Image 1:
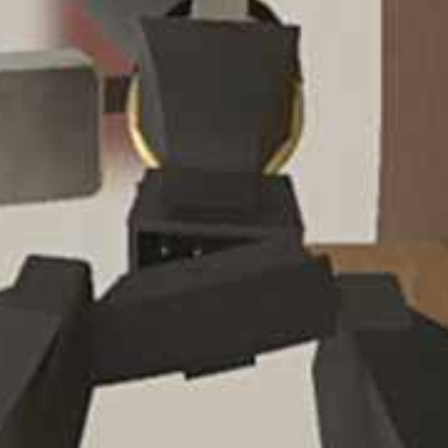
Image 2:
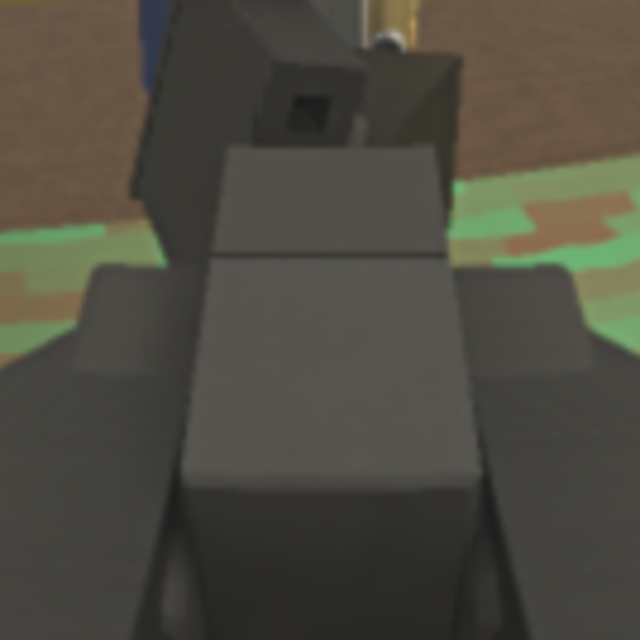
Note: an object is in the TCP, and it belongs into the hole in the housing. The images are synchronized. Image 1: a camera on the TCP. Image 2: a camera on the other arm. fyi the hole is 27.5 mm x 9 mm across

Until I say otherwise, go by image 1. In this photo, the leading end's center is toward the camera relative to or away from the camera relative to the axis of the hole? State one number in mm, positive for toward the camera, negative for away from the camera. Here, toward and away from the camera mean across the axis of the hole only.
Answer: +4.1

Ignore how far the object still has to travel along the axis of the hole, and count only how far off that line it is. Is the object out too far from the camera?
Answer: No

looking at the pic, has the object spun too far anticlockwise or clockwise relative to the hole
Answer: anticlockwise

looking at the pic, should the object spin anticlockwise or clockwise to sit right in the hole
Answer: clockwise

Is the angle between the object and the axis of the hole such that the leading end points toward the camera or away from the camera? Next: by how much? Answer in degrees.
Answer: 21° away

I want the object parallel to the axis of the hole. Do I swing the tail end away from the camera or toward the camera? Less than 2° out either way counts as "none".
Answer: Away

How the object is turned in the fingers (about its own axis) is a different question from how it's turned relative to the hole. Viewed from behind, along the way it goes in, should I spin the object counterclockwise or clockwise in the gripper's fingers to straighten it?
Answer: clockwise

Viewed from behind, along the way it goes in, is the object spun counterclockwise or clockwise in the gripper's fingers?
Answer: counterclockwise
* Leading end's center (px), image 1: (212, 281)
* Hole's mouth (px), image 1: (214, 257)
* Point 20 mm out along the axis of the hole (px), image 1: (210, 326)
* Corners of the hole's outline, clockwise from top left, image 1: (136, 230), (294, 238), (289, 282), (136, 274)
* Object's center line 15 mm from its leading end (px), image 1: (210, 305)
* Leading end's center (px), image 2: (279, 212)
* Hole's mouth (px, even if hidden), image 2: (331, 331)
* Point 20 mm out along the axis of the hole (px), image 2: (331, 173)
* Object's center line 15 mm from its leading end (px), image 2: (226, 121)
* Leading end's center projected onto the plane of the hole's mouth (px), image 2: (271, 329)
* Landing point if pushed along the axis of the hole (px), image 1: (214, 237)
